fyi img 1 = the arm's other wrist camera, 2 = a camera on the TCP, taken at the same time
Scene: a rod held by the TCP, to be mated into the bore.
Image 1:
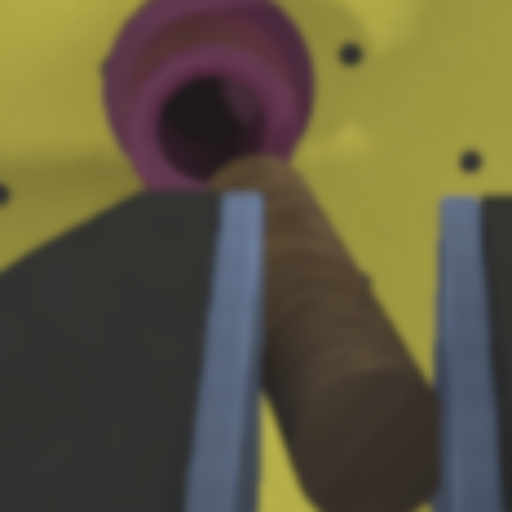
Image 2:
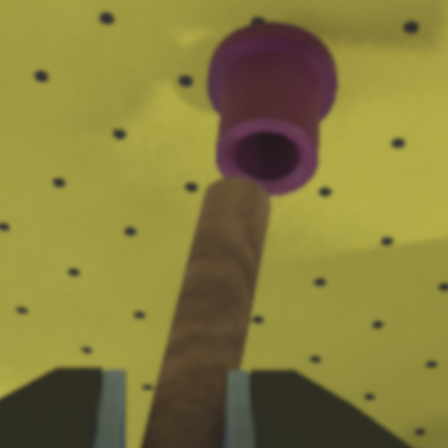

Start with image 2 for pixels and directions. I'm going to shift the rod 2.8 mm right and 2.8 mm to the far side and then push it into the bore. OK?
No. Tilt the rod's back end 5 deg right, pivoting on its leading end. Then make that move, and guide it straight in.
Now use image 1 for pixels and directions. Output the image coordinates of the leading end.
(257, 211)
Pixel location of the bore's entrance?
(211, 131)
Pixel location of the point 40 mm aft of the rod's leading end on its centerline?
(367, 438)
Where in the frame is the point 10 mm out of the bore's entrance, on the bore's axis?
(213, 169)
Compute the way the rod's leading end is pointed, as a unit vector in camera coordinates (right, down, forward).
[-0.23, -0.10, 0.97]
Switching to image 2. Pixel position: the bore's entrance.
(266, 161)
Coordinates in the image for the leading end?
(237, 202)
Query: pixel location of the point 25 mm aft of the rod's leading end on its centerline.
(194, 397)
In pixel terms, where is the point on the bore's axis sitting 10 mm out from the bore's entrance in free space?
(262, 224)
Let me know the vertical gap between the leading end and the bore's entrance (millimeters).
9.9 mm
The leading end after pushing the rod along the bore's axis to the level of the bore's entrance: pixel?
(243, 140)
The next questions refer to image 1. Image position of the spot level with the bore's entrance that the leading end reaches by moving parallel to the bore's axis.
(252, 171)
